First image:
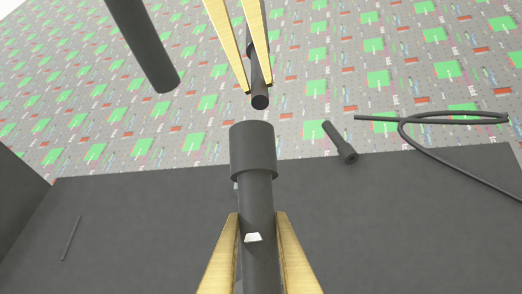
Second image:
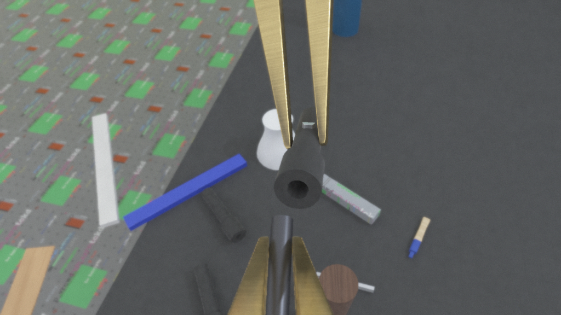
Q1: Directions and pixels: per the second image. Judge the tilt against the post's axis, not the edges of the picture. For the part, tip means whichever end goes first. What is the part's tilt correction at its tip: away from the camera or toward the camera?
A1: The tip needs 26.7° away from the camera.
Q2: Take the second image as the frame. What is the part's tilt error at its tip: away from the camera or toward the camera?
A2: The tip is off by 26.7° toward the camera.
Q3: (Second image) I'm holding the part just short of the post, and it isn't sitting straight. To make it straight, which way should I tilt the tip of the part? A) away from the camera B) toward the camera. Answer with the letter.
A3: A
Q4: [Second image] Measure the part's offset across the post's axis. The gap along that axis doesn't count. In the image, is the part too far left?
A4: No
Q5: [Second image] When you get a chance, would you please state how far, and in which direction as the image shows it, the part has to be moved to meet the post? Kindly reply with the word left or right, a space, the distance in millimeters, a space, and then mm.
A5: left 5 mm
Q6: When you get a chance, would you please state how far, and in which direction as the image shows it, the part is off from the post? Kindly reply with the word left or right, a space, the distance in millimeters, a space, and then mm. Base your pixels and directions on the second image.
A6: right 5 mm
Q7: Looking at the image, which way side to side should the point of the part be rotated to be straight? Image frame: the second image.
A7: Right
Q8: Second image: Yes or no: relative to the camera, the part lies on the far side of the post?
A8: Yes
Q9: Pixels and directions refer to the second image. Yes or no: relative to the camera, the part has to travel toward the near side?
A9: Yes
